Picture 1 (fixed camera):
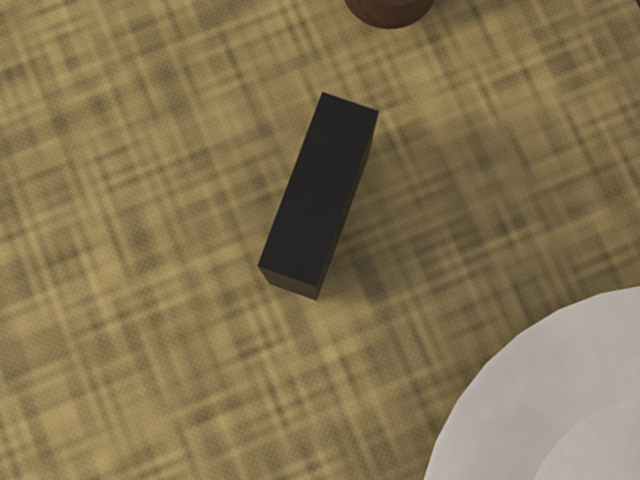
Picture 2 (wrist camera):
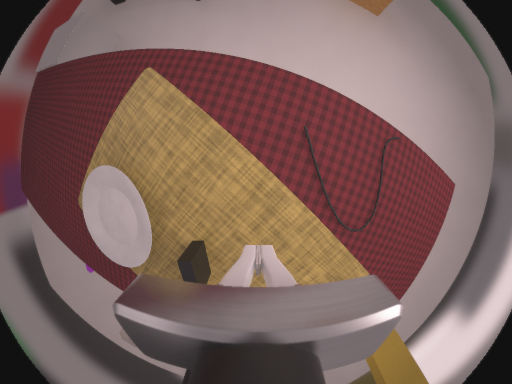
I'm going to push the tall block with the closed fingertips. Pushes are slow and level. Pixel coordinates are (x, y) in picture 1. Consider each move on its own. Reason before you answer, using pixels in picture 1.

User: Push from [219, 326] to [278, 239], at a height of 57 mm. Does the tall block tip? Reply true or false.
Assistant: Center of mass: [319, 205]
The push is 57 mm up, and the edge of the base is 35 mm past the center of mass.
Tipping takes table friction over about 0.6, and most tables have less.
Answer: false

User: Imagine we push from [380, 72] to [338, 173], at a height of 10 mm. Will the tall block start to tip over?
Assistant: Center of mass: [319, 205]
The push is 10 mm up, and the edge of the base is 34 mm past the center of mass.
Tipping takes table friction over about 3.4, and most tables have less.
Answer: No

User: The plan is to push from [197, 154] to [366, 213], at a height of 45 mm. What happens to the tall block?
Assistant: Center of mass: [319, 205]
The push is 45 mm up, and the edge of the base is 11 mm past the center of mass.
Tipping takes table friction over about 0.2, and most tables have more.
Answer: It starts to tip over.

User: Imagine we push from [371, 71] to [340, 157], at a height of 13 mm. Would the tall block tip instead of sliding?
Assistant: Center of mass: [319, 205]
The push is 13 mm up, and the edge of the base is 34 mm past the center of mass.
Tipping takes table friction over about 2.6, and most tables have less.
Answer: No

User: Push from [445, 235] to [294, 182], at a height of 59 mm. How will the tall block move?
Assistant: Center of mass: [319, 205]
The push is 59 mm up, and the edge of the base is 11 mm past the center of mass.
Tipping takes table friction over about 0.2, and most tables have more.
Answer: It starts to tip over.
